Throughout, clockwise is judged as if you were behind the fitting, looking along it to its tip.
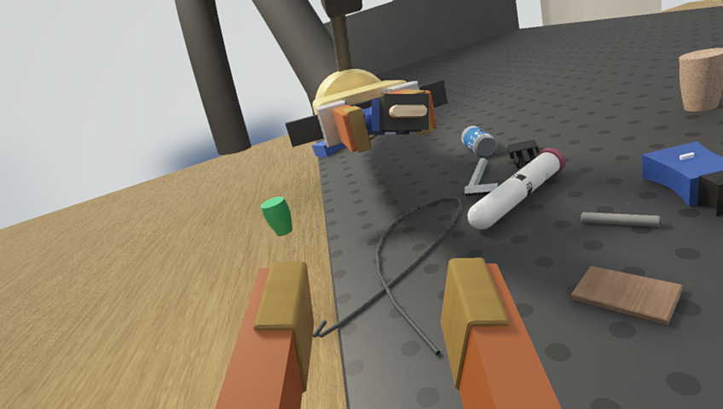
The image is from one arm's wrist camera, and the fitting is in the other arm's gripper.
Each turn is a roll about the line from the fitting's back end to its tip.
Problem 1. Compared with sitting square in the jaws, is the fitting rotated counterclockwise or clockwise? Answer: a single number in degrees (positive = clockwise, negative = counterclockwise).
-15
